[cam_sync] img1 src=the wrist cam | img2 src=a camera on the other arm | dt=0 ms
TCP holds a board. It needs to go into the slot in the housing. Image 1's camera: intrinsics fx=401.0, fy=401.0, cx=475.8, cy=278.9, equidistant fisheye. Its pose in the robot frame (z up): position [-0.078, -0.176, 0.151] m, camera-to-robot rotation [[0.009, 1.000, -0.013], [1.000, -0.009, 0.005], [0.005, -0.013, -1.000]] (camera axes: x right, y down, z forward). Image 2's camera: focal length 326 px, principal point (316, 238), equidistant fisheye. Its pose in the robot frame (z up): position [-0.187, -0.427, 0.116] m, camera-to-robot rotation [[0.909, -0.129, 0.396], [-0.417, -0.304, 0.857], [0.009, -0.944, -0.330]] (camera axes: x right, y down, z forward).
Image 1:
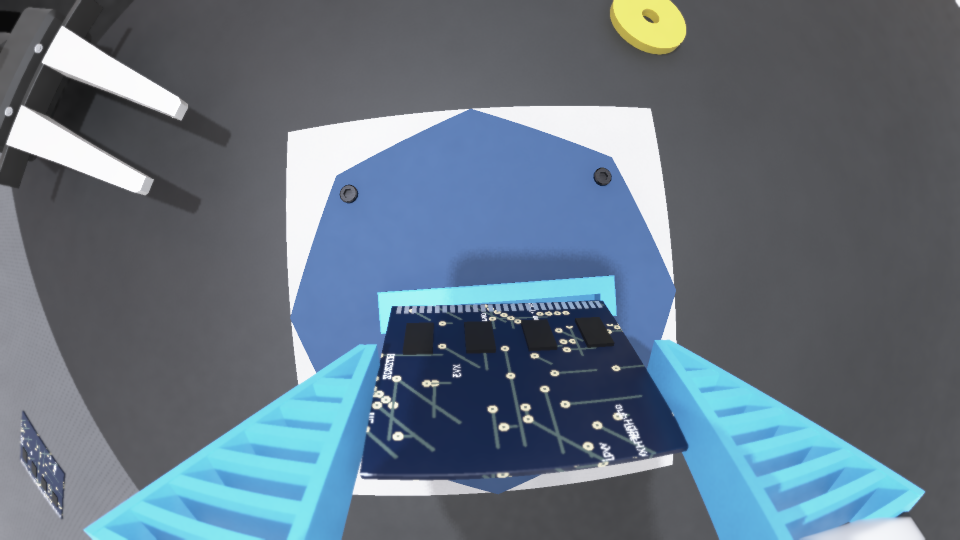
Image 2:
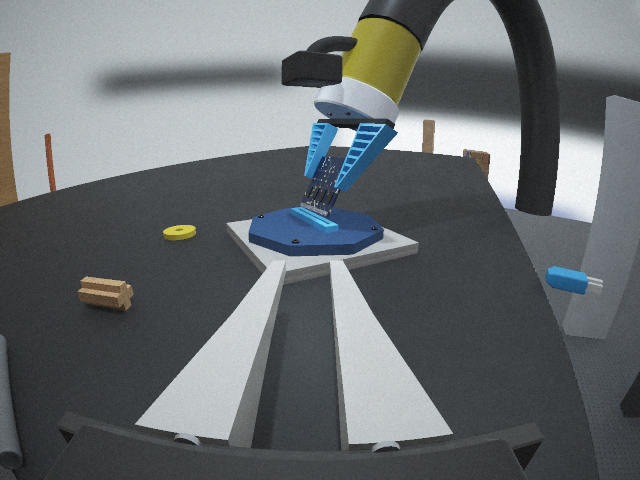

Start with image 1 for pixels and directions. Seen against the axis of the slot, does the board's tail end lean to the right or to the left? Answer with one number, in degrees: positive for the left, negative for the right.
-4
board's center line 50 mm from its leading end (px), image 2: (335, 160)
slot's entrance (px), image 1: (499, 305)
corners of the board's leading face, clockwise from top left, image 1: (395, 305), (599, 300), (598, 305), (395, 310)
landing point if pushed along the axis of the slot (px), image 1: (499, 305)
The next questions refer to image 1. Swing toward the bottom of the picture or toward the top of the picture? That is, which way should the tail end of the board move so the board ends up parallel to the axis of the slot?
up
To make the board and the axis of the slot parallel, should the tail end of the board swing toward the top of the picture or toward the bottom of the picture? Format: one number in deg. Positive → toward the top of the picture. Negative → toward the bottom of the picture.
28
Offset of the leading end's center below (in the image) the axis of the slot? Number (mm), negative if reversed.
0.0
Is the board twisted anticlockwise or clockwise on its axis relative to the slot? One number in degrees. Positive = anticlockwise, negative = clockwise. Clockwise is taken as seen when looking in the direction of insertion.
-4
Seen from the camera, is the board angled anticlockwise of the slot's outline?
No
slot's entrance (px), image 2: (312, 215)
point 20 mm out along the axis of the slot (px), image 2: (312, 193)
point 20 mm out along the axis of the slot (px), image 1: (505, 309)
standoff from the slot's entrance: 4.1 mm
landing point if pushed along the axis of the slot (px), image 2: (312, 215)
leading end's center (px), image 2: (312, 211)
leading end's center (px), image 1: (500, 305)
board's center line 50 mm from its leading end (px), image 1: (534, 456)
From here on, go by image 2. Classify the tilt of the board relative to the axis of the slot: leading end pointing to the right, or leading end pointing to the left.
left
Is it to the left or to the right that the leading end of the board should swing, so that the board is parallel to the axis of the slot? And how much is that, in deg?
right, 24°
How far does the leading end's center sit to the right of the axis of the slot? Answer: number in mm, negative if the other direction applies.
0.0
